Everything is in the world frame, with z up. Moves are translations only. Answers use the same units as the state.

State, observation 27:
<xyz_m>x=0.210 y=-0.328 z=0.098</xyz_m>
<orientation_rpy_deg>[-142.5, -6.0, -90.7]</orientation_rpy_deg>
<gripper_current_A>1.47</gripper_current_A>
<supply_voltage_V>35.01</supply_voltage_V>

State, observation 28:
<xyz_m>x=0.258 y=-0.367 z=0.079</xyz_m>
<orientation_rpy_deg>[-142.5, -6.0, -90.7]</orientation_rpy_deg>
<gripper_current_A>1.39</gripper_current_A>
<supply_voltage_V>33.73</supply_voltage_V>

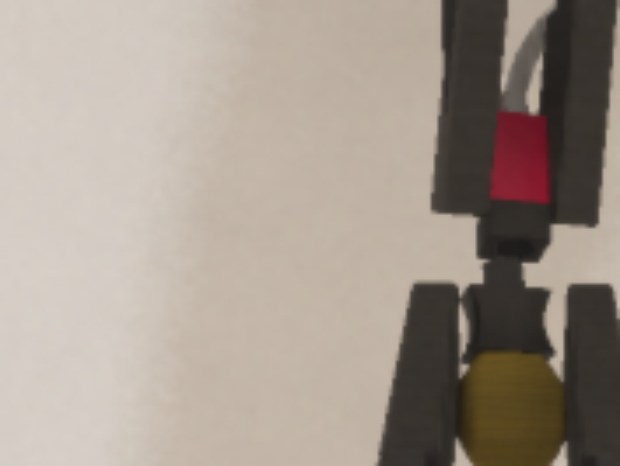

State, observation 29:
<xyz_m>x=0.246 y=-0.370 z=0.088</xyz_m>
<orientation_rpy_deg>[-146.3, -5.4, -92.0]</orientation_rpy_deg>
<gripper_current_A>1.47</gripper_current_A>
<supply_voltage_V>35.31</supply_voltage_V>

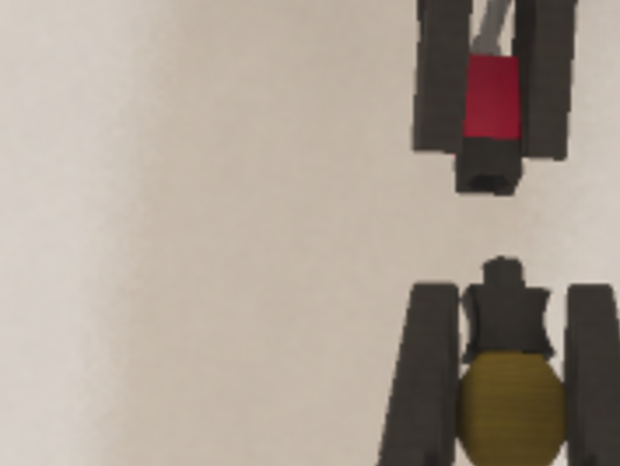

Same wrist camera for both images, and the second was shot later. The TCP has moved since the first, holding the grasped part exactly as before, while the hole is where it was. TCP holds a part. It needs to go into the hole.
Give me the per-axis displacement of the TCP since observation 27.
x=0.036 y=-0.042 z=-0.010
